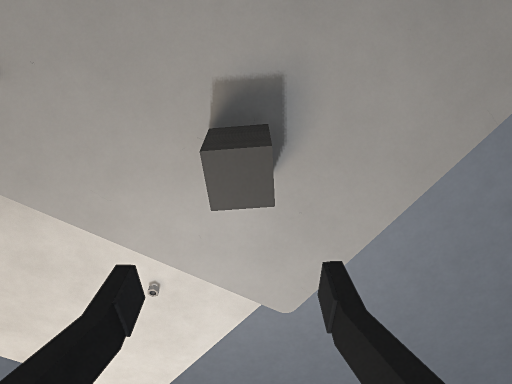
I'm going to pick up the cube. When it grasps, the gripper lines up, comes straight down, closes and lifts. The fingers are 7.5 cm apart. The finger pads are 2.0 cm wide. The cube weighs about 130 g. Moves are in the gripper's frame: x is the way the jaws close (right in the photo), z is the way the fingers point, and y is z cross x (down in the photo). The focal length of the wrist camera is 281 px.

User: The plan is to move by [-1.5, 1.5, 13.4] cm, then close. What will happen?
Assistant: A finger hits the cube on the way in.

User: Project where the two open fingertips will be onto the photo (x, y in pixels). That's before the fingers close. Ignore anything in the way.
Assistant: [179, 171] and [267, 170]

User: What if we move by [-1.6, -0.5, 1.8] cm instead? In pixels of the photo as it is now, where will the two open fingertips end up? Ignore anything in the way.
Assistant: [117, 244] and [279, 241]

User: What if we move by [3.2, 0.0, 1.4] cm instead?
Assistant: [221, 257] and [382, 254]
